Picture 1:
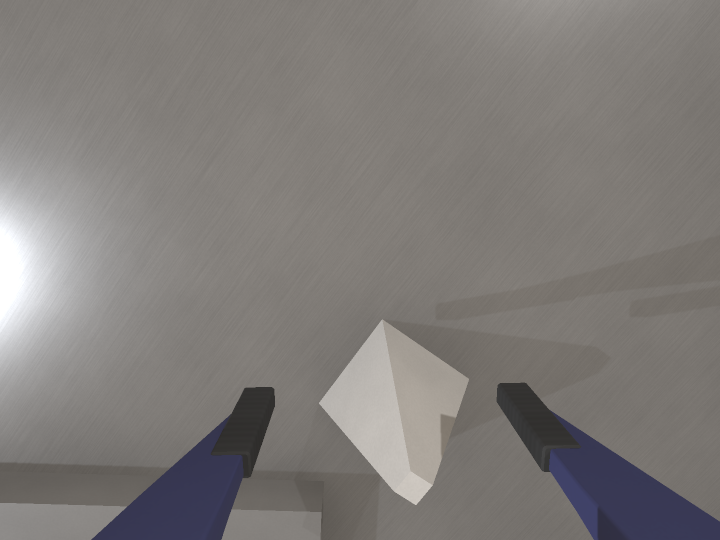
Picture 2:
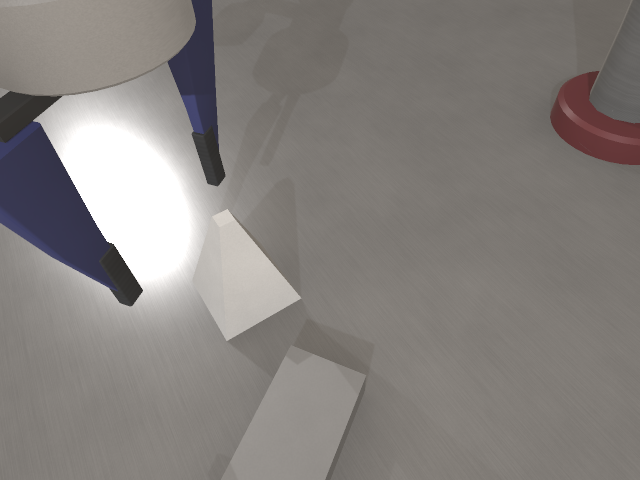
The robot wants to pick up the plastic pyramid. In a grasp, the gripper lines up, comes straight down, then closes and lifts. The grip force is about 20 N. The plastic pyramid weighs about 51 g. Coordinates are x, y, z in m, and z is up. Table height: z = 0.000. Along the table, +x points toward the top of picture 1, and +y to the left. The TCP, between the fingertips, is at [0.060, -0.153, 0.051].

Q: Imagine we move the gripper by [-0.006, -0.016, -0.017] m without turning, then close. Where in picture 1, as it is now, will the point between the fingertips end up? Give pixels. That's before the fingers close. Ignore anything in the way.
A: [426, 387]

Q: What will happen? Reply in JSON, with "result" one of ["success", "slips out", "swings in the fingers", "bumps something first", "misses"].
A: {"result": "slips out"}

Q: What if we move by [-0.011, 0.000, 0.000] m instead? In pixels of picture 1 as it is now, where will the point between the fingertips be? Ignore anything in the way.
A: [385, 426]

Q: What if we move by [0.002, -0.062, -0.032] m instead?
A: [538, 350]
